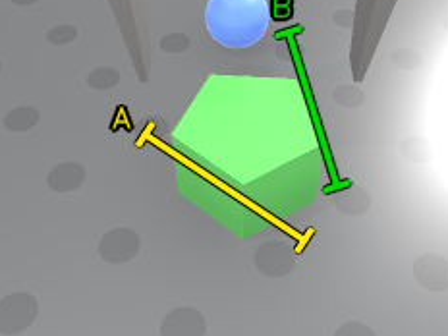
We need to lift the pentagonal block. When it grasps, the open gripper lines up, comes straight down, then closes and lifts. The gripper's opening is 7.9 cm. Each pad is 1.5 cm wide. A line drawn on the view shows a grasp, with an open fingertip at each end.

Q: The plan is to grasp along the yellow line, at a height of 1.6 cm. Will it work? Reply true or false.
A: true
